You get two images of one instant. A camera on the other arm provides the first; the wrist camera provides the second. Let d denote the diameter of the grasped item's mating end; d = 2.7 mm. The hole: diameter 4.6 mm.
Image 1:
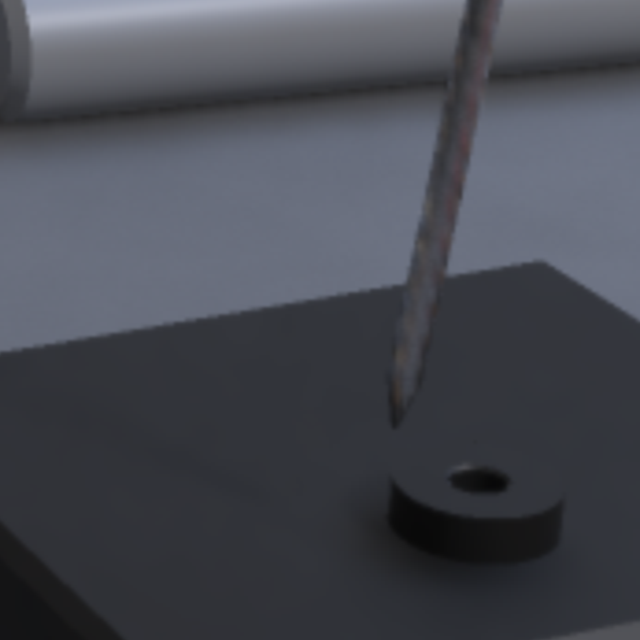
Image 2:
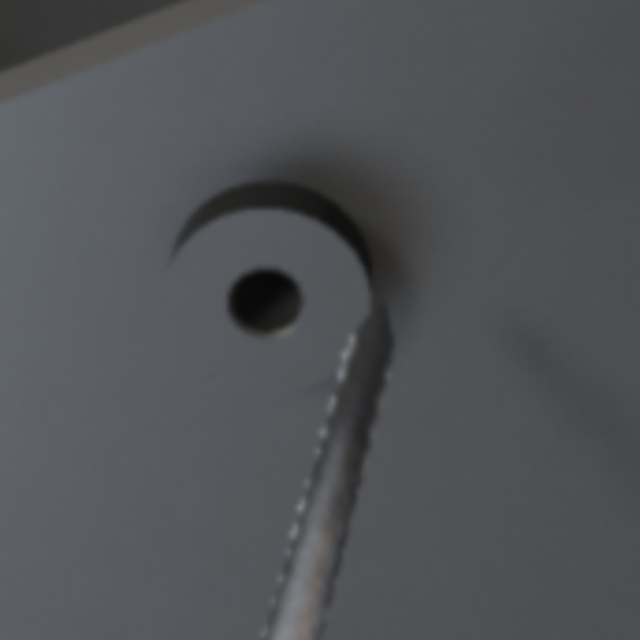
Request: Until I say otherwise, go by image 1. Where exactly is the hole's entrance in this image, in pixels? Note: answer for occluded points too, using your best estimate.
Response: [477, 479]

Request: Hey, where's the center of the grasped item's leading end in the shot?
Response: [394, 428]

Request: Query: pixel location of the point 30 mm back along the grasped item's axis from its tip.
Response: [471, 63]

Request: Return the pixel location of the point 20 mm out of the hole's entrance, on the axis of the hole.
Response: [498, 249]

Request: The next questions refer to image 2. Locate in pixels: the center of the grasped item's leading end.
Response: [382, 305]

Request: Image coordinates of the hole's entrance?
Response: [266, 303]

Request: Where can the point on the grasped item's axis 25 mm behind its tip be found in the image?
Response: [301, 602]

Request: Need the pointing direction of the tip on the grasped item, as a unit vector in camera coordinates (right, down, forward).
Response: [0.12, -0.43, 0.90]

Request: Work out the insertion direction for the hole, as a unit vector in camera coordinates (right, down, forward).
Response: [-0.03, -0.34, 0.94]

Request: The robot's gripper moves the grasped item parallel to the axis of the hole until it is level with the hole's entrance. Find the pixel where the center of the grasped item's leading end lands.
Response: [384, 259]

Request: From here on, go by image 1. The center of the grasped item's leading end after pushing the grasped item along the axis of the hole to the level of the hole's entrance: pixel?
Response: [388, 496]

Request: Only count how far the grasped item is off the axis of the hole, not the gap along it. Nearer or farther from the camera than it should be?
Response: nearer

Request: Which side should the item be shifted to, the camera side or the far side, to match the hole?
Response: The far side, 5 mm.

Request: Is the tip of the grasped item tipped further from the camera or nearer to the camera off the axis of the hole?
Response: nearer

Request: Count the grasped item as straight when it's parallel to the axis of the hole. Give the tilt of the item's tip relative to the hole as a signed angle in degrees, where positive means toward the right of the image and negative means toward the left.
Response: -7°

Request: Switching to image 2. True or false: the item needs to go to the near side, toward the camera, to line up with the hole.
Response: False
